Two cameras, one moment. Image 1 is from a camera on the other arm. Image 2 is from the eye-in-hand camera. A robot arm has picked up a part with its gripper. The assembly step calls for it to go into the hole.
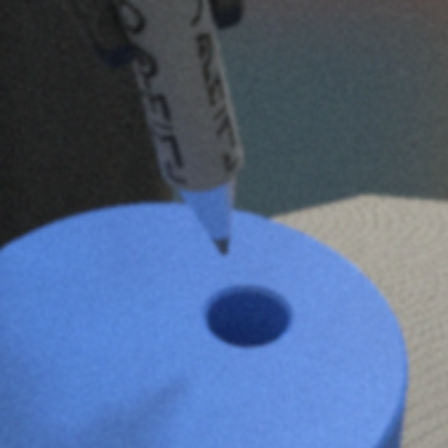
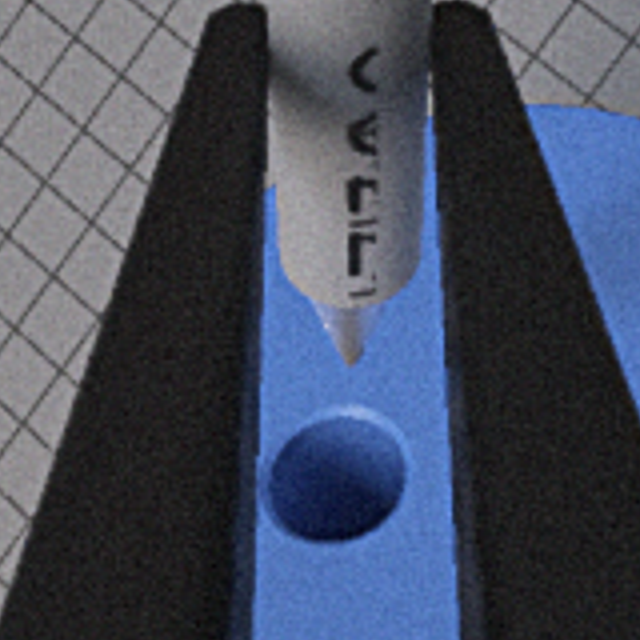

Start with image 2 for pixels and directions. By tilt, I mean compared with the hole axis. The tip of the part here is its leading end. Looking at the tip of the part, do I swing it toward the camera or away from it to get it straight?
Toward

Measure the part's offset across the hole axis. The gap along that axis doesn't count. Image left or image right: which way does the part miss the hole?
Image right

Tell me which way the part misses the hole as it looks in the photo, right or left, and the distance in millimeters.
Right, 4.2 millimeters

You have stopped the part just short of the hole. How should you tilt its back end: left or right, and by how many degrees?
Left, 10°

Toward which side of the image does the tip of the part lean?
Left

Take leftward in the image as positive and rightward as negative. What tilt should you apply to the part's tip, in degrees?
-10°
